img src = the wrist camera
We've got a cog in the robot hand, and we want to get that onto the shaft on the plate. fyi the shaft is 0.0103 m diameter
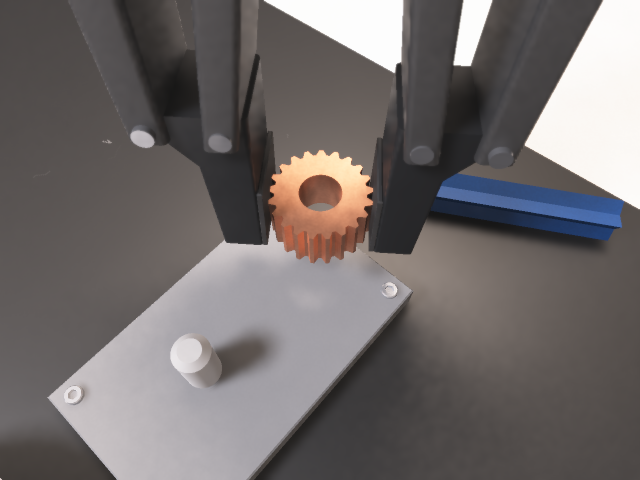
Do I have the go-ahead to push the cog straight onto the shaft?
No. Shift the cog 41 mm left and 26 mm to the near side. Then guide it straight on.
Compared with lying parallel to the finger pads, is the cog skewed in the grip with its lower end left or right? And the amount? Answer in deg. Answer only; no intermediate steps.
1° right
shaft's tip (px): x=189, y=350
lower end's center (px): x=320, y=219
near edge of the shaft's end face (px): x=191, y=362
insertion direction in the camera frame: [-0.01, 0.47, 0.88]
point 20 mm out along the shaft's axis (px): x=169, y=324
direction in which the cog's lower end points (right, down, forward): [0.01, 0.47, 0.88]
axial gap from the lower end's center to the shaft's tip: 4 mm
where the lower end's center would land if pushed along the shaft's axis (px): x=320, y=227
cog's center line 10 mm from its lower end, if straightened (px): x=321, y=200
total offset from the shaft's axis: 48 mm
